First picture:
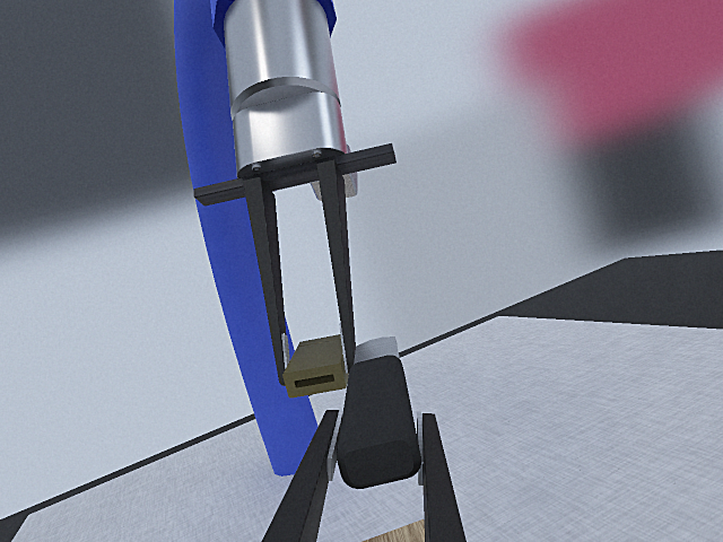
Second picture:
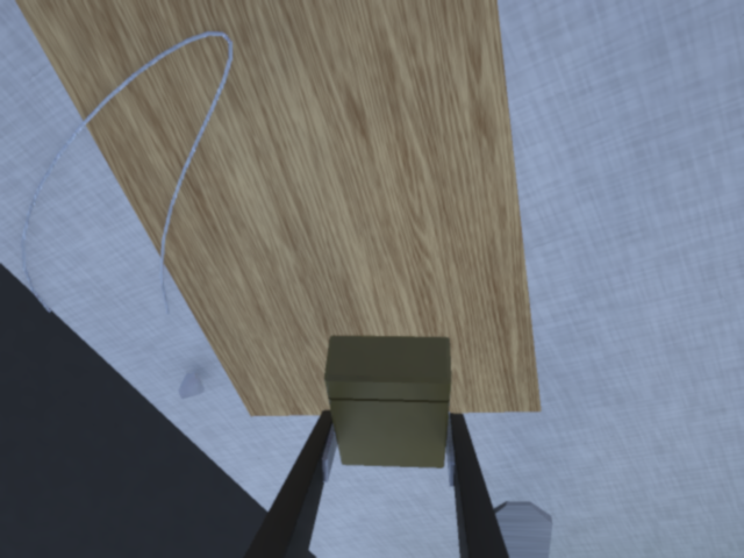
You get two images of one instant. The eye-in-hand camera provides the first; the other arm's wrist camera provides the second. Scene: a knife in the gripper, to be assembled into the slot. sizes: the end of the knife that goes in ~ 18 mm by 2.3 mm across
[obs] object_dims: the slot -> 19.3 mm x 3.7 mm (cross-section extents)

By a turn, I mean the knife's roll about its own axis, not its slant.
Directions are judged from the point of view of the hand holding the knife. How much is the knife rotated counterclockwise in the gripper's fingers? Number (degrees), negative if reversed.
15
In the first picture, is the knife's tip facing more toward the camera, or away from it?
Away
